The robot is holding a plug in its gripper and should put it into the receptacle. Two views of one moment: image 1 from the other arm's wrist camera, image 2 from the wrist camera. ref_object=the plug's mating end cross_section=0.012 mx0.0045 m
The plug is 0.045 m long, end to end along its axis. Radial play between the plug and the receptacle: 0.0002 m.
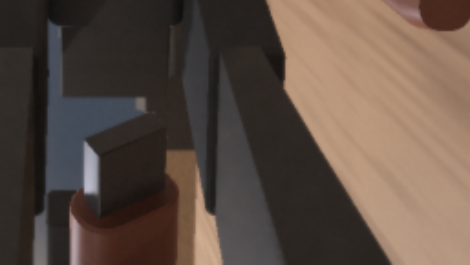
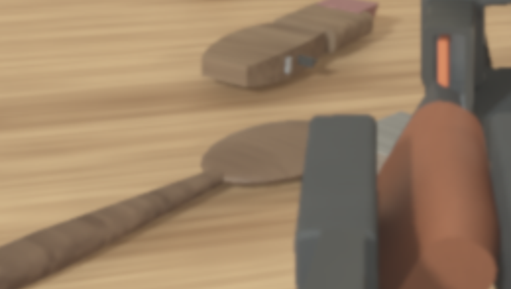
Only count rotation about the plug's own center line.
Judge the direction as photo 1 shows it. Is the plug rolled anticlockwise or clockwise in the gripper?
Anticlockwise
